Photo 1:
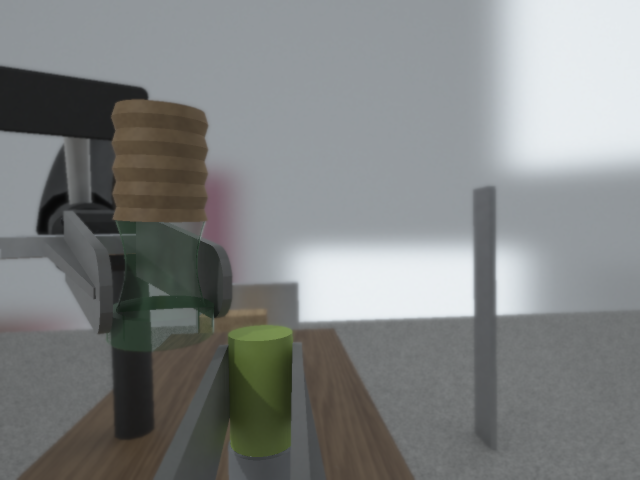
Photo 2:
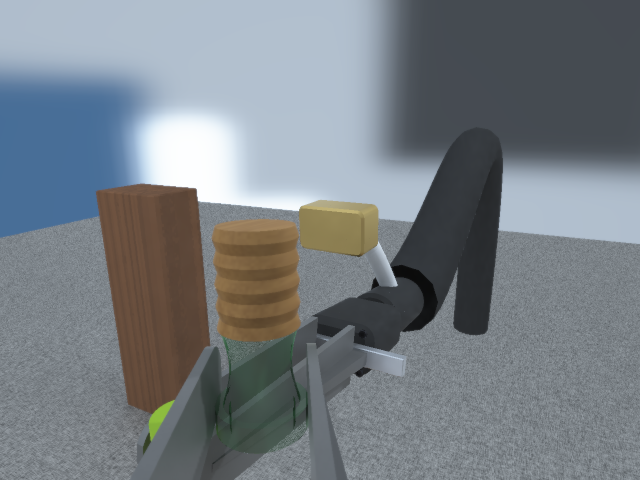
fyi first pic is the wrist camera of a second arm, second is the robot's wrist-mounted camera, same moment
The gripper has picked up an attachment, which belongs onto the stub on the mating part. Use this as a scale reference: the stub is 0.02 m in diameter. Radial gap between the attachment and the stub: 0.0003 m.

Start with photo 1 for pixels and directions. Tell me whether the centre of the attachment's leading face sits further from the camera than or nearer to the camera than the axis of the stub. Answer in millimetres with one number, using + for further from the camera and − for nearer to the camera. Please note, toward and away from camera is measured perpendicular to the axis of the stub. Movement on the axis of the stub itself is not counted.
-2

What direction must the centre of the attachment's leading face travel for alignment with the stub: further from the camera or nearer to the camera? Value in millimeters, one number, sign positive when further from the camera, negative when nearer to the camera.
2

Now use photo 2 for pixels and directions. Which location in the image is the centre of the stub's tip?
x=181, y=416

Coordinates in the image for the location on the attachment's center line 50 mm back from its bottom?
x=257, y=270

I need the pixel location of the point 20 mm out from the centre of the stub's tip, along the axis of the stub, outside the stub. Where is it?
x=175, y=363

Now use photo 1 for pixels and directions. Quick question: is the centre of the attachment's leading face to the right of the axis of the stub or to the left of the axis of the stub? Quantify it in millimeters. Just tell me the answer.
Left, 29 mm

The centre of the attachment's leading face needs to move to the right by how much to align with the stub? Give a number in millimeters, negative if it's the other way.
29

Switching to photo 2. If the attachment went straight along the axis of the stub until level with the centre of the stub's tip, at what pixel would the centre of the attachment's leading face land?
x=263, y=428

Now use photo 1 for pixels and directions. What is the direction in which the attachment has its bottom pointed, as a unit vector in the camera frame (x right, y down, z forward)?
[-0.03, 1.00, 0.09]

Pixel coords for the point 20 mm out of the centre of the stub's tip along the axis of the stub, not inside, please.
x=259, y=269

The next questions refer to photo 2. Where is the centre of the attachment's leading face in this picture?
x=263, y=422

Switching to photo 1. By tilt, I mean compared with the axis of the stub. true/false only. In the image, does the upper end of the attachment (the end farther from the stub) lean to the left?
false

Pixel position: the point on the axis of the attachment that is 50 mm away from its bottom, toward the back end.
x=161, y=160

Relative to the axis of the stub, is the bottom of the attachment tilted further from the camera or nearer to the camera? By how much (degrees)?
Further, 4°

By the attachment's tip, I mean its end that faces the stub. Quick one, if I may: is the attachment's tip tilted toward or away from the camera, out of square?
Away

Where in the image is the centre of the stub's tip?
x=260, y=332

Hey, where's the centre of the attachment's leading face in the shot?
x=162, y=334

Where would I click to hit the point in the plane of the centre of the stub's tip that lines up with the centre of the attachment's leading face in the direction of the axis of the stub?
x=162, y=342

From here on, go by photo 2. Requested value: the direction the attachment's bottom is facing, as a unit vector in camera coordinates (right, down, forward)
[0.01, 0.98, 0.19]
